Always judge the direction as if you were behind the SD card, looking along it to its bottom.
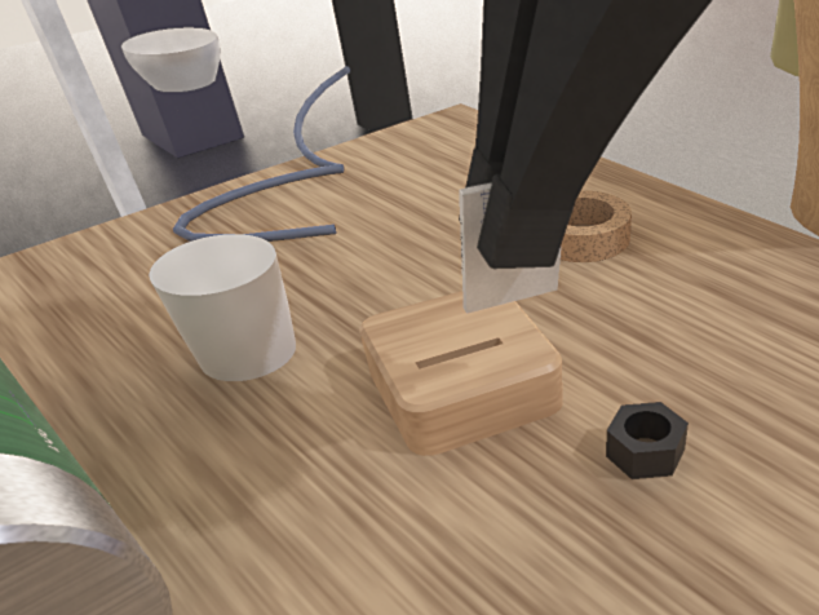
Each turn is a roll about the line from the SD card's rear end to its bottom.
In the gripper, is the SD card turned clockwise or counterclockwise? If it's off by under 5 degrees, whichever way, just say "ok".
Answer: ok
